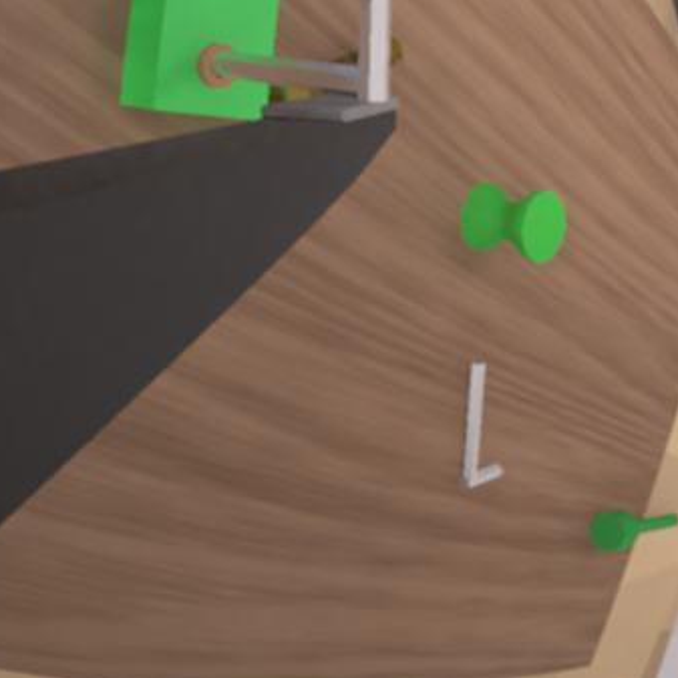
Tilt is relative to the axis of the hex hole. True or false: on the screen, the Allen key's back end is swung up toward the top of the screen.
False

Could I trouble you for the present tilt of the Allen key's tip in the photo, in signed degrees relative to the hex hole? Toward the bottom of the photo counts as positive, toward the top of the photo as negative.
-2.9°

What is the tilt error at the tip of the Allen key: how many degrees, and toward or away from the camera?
3.3° toward the camera

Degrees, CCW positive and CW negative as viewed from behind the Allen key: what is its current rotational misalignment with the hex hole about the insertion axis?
8.7°

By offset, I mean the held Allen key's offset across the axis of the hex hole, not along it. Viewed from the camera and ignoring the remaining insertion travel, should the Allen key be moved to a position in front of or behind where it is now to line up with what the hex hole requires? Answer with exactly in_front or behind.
behind

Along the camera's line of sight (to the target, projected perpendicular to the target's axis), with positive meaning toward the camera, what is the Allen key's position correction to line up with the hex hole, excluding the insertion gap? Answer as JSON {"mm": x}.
{"mm": -4.4}

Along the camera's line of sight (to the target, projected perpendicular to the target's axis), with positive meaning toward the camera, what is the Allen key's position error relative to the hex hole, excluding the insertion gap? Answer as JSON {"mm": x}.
{"mm": 4.4}
